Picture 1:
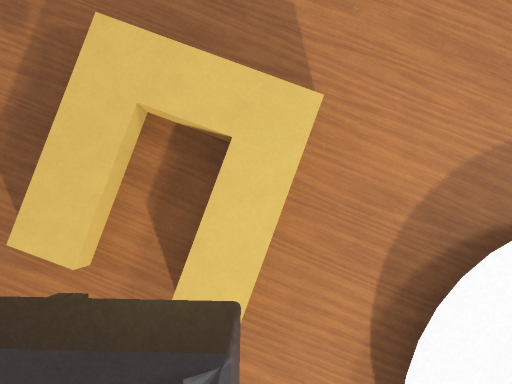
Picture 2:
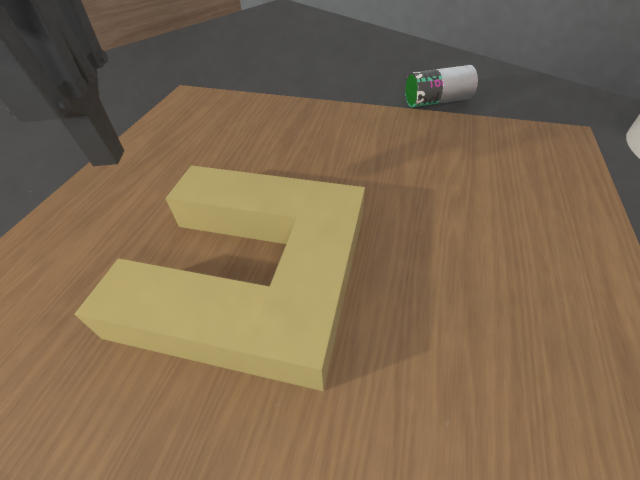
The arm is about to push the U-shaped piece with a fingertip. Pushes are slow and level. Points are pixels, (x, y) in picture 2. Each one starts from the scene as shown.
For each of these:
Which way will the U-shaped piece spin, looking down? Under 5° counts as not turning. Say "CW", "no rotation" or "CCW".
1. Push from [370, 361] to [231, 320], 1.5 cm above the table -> CW
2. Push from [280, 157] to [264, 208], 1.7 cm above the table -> no rotation
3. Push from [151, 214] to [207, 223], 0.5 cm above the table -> CW
